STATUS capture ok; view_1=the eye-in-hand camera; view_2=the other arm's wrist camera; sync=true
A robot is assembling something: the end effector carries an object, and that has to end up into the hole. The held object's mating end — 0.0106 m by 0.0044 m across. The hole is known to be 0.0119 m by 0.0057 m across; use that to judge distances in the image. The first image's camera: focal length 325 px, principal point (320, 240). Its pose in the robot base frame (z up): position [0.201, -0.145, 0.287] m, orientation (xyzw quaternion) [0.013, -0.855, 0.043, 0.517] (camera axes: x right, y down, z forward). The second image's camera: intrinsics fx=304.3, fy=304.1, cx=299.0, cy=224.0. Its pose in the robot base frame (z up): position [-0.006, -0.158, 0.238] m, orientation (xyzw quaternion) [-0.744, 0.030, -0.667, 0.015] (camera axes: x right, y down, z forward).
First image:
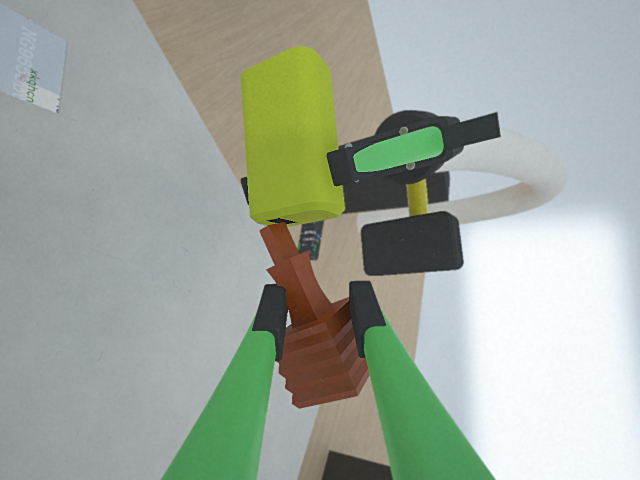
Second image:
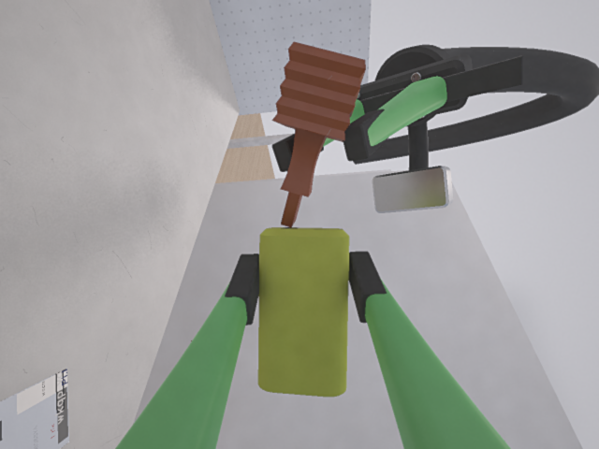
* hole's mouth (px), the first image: (282, 221)
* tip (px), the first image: (272, 225)
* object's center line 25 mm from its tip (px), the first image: (302, 291)
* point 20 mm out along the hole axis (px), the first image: (286, 277)
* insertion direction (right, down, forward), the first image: [-0.09, -0.99, 0.12]
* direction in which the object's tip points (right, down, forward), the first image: [-0.42, -0.91, 0.05]
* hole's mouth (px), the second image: (290, 228)
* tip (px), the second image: (288, 223)
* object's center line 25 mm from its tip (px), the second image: (305, 158)
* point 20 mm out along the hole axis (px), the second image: (291, 173)
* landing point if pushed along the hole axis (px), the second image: (288, 227)
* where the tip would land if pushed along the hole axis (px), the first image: (271, 220)
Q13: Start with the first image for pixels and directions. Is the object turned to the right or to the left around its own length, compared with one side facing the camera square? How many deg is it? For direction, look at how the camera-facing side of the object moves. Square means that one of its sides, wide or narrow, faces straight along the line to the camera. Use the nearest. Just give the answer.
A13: 33° left
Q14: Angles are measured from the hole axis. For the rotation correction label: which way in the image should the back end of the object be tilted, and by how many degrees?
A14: Left, 20°
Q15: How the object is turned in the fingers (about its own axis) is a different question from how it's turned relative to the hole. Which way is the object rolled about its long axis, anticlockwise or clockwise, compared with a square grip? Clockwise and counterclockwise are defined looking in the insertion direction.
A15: anticlockwise
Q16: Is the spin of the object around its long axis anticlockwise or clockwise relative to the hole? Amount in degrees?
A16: 1° anticlockwise
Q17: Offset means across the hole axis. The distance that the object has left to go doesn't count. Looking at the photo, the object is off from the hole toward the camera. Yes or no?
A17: Yes
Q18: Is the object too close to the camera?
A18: Yes.
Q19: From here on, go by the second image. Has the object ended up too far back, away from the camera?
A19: Yes
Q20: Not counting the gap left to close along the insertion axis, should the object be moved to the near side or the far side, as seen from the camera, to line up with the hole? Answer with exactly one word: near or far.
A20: near
